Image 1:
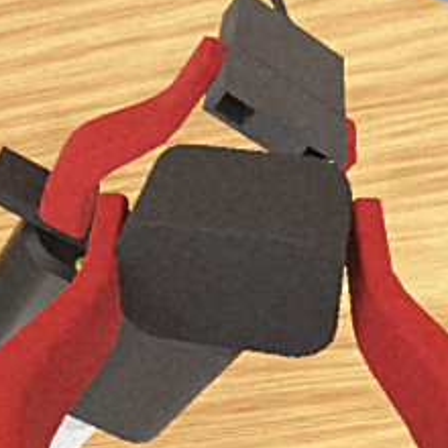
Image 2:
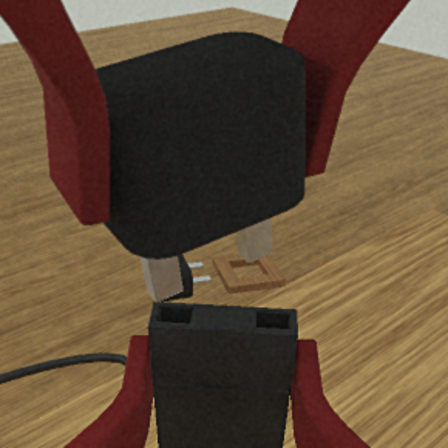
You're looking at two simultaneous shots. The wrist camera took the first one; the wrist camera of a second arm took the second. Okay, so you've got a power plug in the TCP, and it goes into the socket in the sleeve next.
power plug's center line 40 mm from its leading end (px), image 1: [227, 284]
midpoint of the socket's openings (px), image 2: [223, 316]
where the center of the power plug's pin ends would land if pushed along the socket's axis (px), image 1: [266, 129]
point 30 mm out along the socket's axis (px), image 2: [226, 198]
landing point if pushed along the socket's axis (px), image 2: [211, 315]

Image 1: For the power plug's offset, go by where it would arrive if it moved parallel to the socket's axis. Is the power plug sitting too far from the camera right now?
No

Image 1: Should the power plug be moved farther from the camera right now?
Yes
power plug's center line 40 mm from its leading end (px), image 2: [187, 83]

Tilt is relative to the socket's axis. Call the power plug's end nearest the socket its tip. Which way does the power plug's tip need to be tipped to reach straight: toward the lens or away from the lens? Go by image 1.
Toward the lens, by 3°.

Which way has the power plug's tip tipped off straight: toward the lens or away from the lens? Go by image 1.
Away from the lens, by 3°.
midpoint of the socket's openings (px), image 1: [275, 136]
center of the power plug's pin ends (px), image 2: [212, 273]

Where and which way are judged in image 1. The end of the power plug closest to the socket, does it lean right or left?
It leans right.
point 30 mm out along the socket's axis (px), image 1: [267, 224]
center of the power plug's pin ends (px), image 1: [262, 160]

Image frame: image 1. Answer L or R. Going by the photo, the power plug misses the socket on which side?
L

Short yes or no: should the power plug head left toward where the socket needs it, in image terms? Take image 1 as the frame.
No
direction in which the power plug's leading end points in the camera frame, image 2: [0.10, 0.73, 0.68]

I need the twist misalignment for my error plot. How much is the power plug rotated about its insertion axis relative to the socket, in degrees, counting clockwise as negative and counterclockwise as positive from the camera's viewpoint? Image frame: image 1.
34°

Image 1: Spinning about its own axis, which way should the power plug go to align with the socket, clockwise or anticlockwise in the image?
It should go clockwise.
